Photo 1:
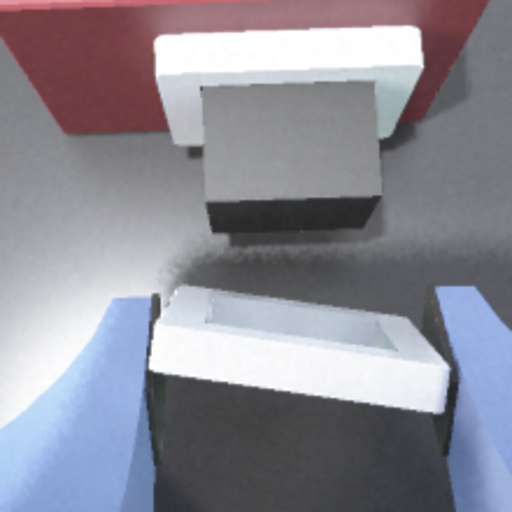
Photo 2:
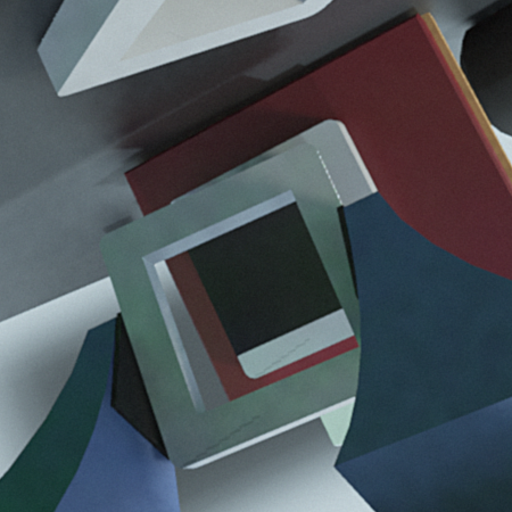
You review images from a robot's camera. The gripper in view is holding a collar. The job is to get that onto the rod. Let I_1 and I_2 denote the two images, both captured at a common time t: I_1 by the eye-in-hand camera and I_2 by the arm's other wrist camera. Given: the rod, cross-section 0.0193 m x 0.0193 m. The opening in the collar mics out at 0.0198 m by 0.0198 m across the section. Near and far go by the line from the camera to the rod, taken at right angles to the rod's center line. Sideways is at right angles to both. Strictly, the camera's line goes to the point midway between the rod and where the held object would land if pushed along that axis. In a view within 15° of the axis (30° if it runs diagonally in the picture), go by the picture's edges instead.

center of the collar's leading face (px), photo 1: (297, 320)
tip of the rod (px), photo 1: (290, 216)
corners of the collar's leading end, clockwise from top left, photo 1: (178, 283), (408, 317), (453, 368), (153, 324)
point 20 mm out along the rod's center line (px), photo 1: (298, 389)
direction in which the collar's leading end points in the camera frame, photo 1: [0.14, -0.99, -0.02]
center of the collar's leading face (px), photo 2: (254, 305)
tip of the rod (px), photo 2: (267, 261)
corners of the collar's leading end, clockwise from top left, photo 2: (110, 246), (318, 151), (420, 374), (185, 472)
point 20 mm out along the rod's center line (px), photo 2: (220, 281)
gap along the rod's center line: 12.6 mm
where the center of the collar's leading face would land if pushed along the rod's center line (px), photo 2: (280, 290)
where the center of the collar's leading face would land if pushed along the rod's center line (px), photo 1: (292, 209)

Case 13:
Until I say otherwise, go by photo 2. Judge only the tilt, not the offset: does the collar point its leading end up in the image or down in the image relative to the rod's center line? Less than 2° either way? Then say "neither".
down

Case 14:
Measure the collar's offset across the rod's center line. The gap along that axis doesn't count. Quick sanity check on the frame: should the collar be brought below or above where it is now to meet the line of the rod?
Above

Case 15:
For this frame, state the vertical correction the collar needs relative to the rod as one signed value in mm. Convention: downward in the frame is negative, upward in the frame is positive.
+4.2 mm

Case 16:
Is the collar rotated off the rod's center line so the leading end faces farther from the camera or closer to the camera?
farther

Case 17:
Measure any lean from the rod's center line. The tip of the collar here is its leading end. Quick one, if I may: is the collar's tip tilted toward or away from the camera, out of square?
Away

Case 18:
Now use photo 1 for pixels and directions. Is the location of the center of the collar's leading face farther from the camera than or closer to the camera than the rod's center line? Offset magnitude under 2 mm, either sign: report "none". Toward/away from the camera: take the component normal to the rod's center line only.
closer

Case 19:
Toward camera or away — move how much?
4.2 mm away from the camera.

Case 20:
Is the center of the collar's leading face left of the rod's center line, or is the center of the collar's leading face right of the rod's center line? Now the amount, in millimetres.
0.2 mm right
